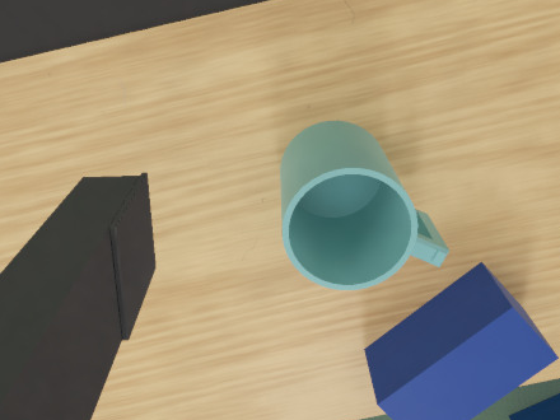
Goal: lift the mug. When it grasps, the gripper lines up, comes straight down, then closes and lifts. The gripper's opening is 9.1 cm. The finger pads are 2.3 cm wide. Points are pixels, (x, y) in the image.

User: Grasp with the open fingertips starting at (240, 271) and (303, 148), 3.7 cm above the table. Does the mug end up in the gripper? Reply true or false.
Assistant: false
